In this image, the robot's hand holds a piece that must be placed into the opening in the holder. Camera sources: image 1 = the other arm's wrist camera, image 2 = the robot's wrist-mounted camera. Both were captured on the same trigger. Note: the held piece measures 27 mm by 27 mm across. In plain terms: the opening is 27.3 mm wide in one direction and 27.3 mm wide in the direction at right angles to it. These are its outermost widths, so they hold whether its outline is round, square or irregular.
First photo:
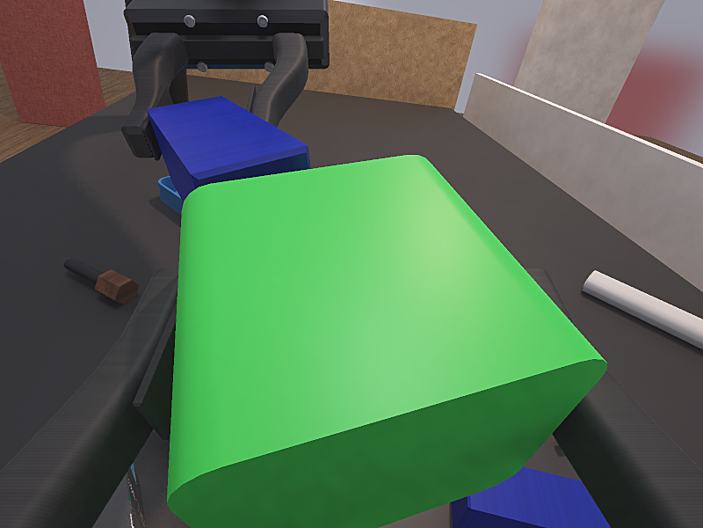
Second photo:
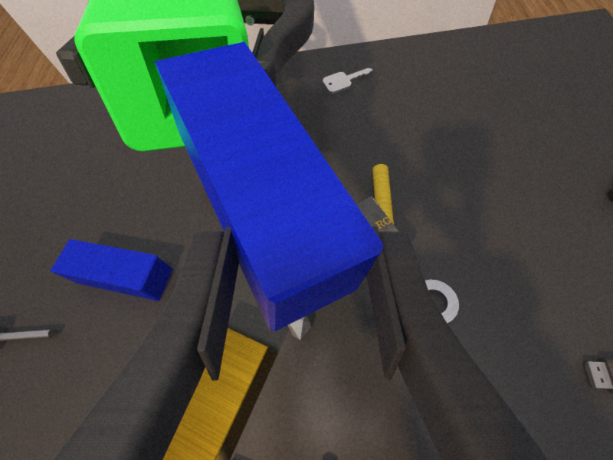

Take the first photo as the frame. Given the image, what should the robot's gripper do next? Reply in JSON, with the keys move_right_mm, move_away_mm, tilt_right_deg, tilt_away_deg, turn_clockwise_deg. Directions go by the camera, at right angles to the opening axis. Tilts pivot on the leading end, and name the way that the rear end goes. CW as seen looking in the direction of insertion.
{"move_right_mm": 4.6, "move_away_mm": 2.2, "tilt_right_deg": 15, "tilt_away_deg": -9, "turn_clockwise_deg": 0}

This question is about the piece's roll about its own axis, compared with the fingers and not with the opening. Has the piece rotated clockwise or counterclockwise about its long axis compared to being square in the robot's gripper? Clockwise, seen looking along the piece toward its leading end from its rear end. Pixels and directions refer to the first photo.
clockwise
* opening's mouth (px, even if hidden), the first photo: [293, 241]
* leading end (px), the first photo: [266, 215]
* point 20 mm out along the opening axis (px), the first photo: [280, 194]
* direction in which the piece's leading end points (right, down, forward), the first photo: [0.51, 0.47, -0.72]
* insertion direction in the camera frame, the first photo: [0.28, 0.66, -0.69]
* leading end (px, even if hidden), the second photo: [208, 88]
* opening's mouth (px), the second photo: [193, 80]
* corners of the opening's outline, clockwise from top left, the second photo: [137, 42], [227, 35], [238, 111], [165, 119]
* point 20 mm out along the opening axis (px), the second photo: [195, 113]
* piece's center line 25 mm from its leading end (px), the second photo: [236, 140]
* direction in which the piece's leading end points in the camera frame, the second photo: [-0.46, -0.79, 0.40]
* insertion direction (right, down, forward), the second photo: [-0.23, -0.77, 0.59]
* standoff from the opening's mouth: 9.3 mm
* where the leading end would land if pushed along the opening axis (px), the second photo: [206, 74]
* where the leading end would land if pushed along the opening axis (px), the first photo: [271, 239]
